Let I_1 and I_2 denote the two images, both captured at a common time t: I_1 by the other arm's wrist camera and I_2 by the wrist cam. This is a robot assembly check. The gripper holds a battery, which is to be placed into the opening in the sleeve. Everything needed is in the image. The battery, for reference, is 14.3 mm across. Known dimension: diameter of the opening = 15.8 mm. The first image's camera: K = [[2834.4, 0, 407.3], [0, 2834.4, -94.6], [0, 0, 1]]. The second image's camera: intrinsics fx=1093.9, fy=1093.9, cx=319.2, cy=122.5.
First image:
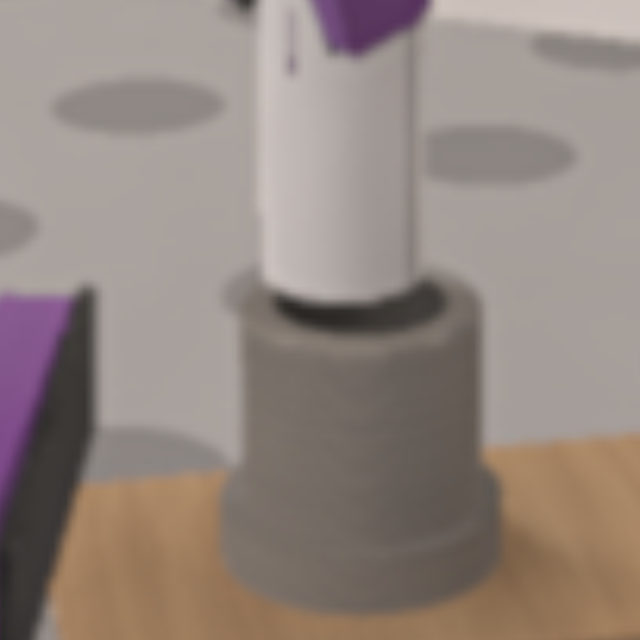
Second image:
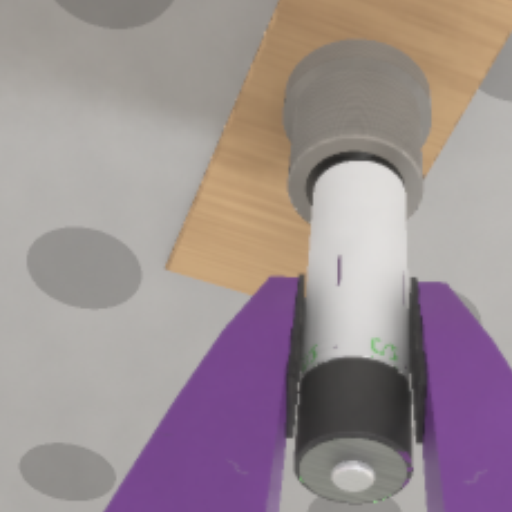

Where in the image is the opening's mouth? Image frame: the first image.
(361, 300)
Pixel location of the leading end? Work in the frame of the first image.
(343, 273)
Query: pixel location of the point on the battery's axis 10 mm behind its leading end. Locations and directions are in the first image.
(343, 166)
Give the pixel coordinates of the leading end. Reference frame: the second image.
(359, 194)
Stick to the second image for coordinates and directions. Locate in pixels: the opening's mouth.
(355, 189)
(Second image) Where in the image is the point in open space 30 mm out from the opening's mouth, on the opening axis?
(351, 334)
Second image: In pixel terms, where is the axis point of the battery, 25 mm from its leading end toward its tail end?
(356, 314)
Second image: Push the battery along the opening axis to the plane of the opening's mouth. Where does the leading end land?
(359, 183)
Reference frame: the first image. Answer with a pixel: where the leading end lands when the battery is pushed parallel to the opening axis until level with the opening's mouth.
(343, 301)
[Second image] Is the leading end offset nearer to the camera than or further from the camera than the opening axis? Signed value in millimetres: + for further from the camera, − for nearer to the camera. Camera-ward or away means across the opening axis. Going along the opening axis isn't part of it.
-1
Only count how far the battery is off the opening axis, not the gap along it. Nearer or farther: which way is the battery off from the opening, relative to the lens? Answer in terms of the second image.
Nearer
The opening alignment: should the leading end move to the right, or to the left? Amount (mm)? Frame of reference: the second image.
1 mm left
